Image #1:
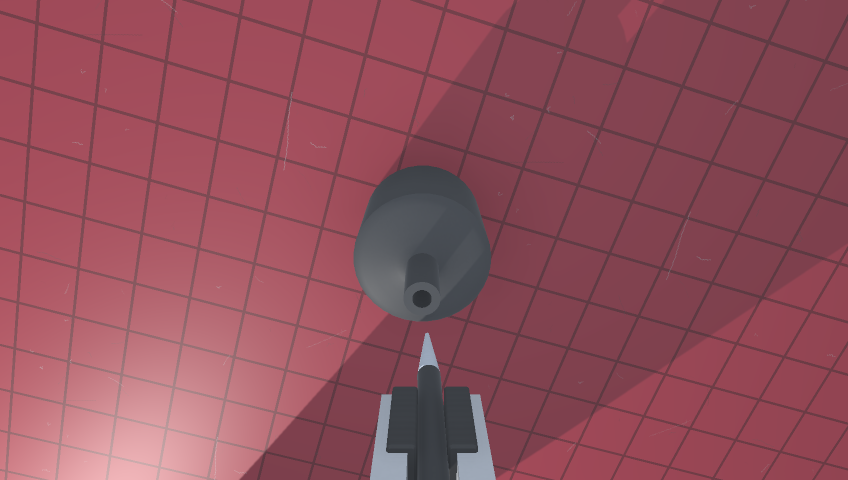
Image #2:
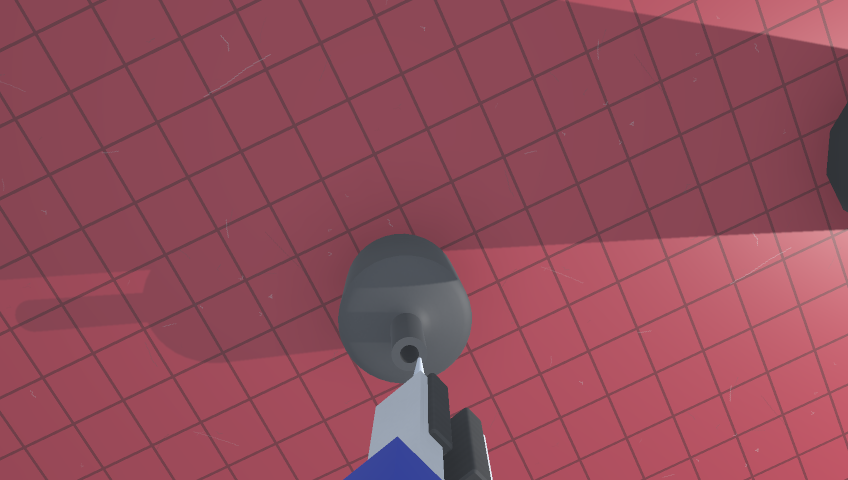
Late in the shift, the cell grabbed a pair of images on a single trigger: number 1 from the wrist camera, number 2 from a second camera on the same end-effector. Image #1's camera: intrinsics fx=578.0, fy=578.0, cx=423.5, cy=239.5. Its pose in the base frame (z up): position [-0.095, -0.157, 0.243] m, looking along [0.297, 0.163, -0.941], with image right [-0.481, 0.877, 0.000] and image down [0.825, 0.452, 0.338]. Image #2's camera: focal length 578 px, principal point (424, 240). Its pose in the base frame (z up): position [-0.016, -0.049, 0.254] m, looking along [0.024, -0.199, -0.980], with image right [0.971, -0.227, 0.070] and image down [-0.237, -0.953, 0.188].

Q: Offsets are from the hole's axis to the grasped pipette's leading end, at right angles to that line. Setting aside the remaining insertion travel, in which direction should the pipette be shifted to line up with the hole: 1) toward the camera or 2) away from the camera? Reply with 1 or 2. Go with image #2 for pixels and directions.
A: 2
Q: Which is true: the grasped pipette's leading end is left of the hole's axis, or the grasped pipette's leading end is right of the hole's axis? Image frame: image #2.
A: Right
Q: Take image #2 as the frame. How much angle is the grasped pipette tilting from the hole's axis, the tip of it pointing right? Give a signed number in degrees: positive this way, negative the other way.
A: 5
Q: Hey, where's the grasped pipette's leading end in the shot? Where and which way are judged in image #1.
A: (427, 334)
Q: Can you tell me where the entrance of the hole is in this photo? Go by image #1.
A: (422, 298)
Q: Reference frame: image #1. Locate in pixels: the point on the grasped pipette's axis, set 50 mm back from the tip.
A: (431, 433)
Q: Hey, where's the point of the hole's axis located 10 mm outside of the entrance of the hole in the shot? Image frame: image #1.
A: (421, 313)
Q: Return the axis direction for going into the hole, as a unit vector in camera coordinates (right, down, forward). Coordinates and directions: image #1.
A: [0.00, -0.34, 0.94]
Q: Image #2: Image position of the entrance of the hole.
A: (409, 354)
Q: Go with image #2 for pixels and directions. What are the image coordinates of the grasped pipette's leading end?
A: (419, 359)
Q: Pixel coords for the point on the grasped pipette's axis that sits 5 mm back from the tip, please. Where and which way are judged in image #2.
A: (419, 366)
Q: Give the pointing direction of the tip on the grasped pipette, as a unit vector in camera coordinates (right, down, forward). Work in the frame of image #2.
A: [0.00, -0.23, 0.97]
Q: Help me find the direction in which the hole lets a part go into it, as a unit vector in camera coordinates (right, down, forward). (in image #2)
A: [-0.07, -0.19, 0.98]
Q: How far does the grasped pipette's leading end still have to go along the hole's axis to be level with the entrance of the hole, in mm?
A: 14.5 mm
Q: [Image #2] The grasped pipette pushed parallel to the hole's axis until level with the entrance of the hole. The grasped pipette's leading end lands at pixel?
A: (416, 341)
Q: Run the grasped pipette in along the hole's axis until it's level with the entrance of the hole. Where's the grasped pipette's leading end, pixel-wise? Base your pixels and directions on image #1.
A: (426, 311)
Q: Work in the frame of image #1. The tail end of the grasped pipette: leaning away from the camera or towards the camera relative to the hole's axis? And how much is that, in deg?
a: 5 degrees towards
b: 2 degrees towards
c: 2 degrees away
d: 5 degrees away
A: a
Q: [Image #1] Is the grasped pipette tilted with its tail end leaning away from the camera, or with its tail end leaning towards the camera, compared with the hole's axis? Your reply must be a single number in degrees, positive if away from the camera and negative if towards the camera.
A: -5
